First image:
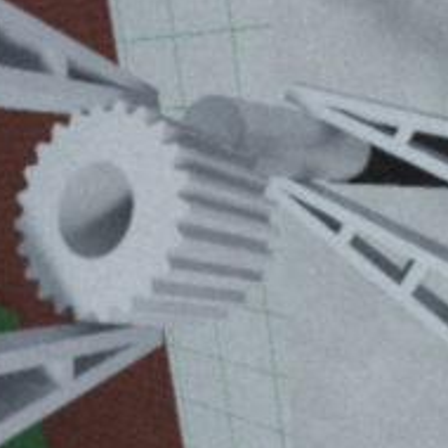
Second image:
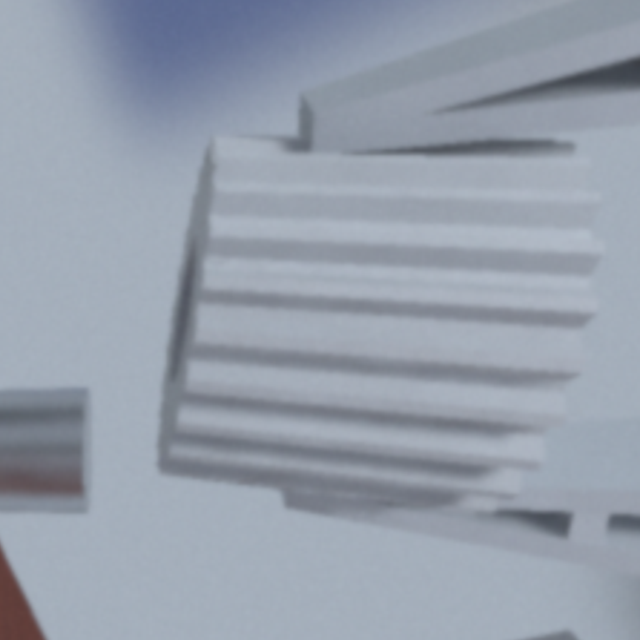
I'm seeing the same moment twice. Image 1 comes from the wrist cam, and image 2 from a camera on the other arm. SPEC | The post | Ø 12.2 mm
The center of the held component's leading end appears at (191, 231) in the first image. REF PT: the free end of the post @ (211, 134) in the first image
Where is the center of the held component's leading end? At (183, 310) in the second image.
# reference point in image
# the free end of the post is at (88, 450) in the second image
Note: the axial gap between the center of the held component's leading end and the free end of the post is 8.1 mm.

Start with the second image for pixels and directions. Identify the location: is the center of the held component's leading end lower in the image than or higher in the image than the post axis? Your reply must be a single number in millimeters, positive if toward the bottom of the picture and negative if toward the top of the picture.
-12
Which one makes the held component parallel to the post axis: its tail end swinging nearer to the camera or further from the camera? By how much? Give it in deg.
Nearer, 3.7°
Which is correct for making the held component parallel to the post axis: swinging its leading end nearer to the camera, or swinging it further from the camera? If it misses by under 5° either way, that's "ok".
ok
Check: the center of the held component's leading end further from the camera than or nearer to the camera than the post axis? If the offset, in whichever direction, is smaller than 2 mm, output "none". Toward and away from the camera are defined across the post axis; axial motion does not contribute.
Nearer
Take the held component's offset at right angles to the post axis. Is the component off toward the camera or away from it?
toward
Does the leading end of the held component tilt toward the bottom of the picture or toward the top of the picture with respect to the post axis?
Up
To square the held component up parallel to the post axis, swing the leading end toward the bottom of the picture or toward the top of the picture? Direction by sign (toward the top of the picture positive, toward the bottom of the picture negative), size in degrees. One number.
-7.5
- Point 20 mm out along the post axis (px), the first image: (132, 124)
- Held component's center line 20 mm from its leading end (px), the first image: (106, 212)
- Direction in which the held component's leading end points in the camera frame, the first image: [0.67, 0.11, 0.74]
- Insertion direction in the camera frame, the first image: [0.67, -0.04, 0.74]
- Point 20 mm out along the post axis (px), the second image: (331, 450)
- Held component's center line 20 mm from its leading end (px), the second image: (467, 330)
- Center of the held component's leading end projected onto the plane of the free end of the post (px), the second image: (81, 315)
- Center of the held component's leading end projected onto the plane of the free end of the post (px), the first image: (220, 230)
